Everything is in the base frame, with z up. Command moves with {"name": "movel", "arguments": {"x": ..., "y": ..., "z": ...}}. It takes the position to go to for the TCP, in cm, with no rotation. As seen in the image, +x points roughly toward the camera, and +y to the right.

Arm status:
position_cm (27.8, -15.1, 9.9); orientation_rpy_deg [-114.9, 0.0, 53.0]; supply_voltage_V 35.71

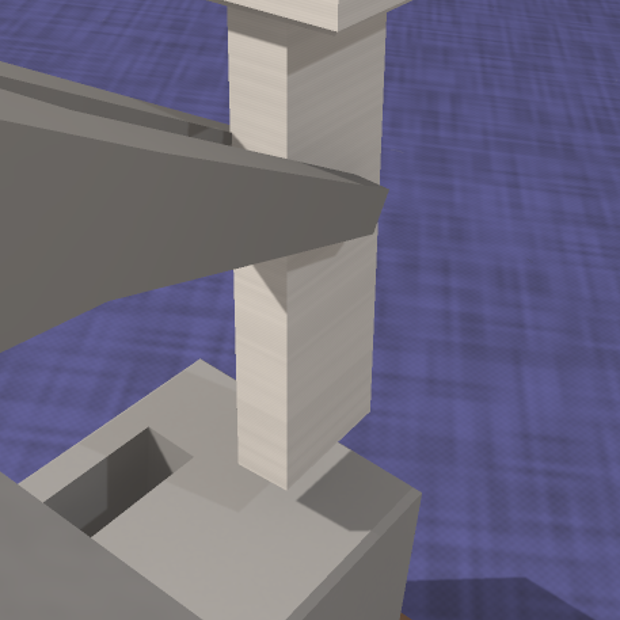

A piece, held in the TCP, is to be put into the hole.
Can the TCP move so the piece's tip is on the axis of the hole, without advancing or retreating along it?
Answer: {"name": "movel", "arguments": {"x": 28.1, "y": -17.6, "z": 9.9}}
